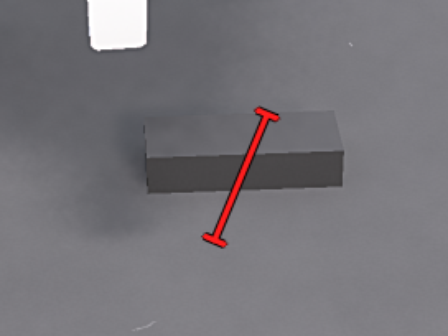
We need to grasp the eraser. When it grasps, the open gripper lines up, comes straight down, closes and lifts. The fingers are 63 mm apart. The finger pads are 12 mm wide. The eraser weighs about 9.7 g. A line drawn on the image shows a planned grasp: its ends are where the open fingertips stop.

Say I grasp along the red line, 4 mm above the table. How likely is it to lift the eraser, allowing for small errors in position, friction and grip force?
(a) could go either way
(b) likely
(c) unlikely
b
